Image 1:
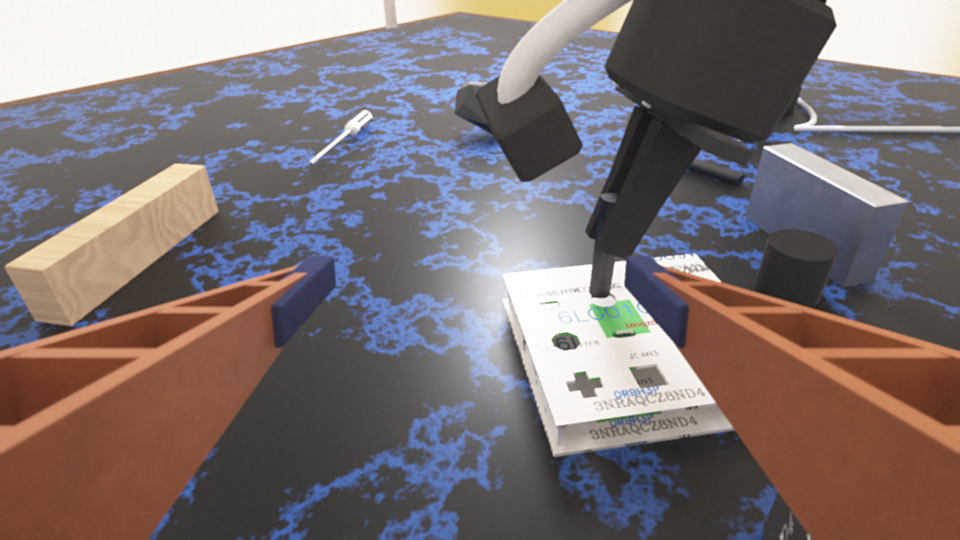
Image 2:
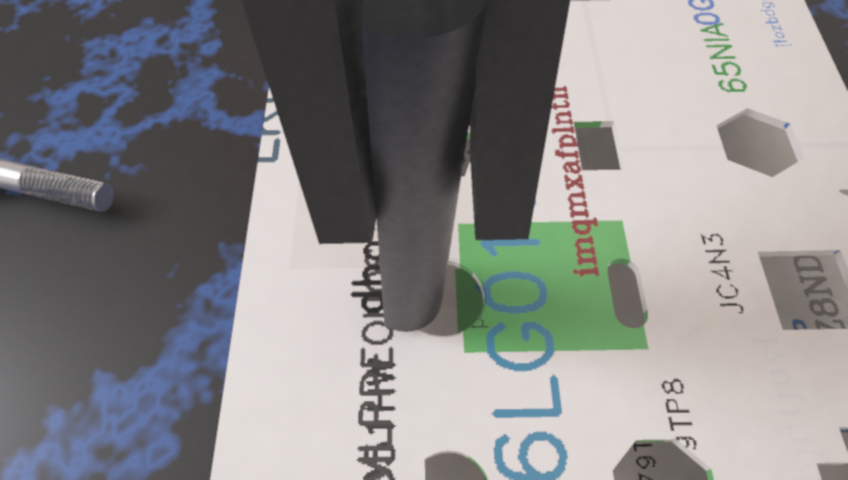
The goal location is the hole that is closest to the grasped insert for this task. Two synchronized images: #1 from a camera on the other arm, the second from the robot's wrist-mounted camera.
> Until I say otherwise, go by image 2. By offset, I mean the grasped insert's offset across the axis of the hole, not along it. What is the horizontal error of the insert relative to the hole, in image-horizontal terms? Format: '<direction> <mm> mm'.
left 6 mm

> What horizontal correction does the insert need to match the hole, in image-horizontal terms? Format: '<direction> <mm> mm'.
right 6 mm

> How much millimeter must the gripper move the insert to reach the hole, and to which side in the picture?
6 mm to the right

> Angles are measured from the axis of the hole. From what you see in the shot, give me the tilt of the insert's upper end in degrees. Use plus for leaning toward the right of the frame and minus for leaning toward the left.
3°

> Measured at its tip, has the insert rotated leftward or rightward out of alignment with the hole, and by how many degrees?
Leftward, 3°

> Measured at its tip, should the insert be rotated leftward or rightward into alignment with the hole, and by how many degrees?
Rightward, 3°
